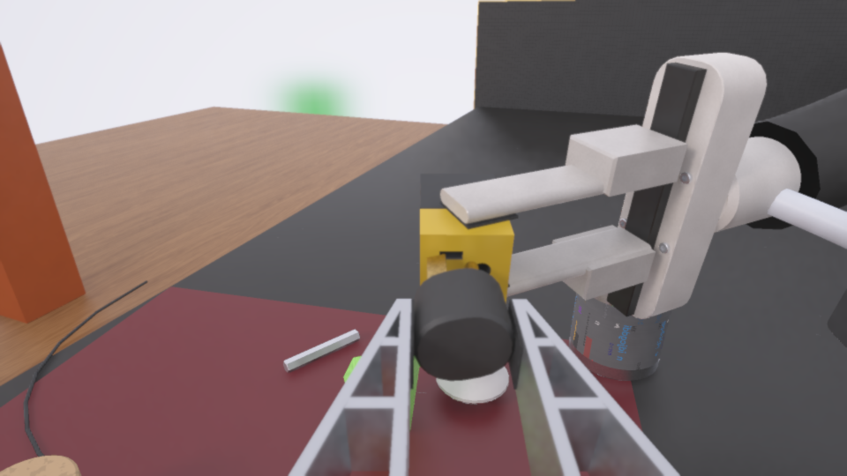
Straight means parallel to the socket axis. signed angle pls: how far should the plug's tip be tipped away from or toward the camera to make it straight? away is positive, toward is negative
-3°

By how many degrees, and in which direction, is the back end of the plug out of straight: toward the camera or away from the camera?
3°, toward the camera

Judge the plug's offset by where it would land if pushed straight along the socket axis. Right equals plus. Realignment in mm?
3.6 mm

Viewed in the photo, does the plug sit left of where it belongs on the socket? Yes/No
Yes

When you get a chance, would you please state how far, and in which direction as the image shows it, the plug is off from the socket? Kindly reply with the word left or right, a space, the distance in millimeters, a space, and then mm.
left 3.6 mm

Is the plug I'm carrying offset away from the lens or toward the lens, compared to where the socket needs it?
It's offset toward the lens.

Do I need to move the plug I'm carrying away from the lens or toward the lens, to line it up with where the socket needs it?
I need to move it away from the lens.

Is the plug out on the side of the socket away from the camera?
No

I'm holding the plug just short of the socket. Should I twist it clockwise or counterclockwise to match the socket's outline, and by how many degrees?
Clockwise, 13 degrees.
